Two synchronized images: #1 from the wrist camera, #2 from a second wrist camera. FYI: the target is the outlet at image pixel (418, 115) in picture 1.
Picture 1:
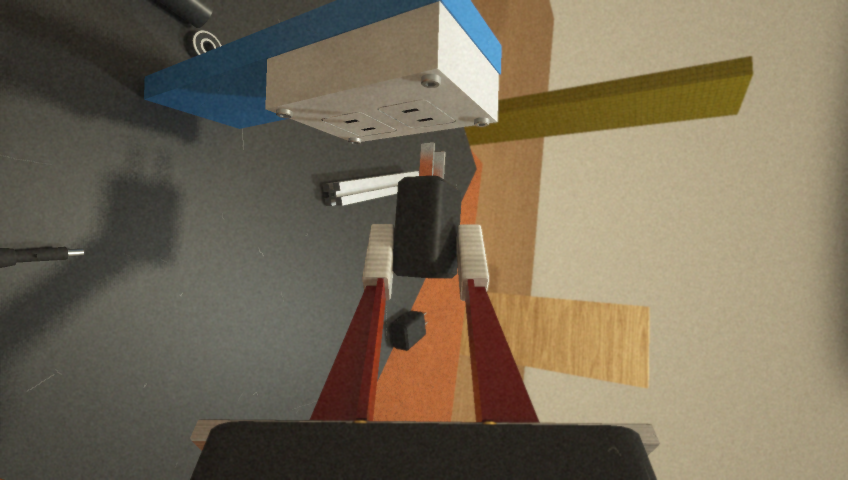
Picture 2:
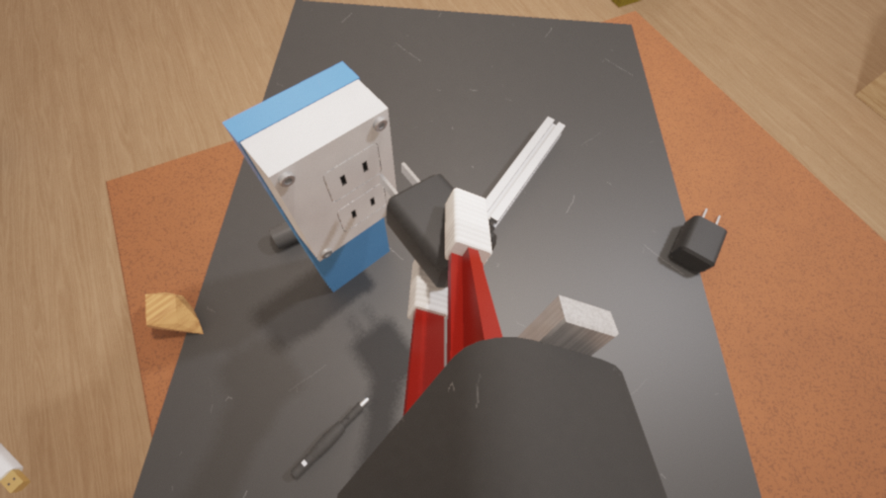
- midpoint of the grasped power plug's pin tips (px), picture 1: [433, 147]
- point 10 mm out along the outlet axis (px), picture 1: [417, 138]
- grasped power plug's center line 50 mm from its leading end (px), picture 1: [427, 253]
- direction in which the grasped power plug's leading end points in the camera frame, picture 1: [0.06, -1.00, 0.07]
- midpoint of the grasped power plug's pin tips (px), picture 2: [391, 172]
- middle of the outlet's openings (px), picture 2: [354, 173]
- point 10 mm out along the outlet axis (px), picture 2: [366, 186]
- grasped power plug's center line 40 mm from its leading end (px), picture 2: [441, 231]
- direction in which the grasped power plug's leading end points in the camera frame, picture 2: [-0.61, -0.73, 0.32]
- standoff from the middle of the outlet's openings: 10.9 mm
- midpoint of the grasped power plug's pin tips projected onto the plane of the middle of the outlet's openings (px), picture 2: [377, 158]
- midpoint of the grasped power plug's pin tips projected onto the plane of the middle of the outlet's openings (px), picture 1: [434, 124]
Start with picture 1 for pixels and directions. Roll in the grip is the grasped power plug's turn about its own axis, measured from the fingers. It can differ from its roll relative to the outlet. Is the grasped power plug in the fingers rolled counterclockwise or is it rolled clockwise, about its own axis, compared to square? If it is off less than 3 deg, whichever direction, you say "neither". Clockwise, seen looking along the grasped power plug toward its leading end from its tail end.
counterclockwise
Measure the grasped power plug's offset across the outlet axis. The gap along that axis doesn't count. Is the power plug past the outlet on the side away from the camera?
Yes
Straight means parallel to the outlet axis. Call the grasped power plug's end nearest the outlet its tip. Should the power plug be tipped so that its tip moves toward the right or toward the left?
Its tip should move toward the left.
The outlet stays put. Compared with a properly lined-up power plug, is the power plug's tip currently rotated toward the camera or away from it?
The tip is rotated 3° away from the camera.
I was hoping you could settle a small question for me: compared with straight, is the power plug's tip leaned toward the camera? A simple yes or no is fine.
No
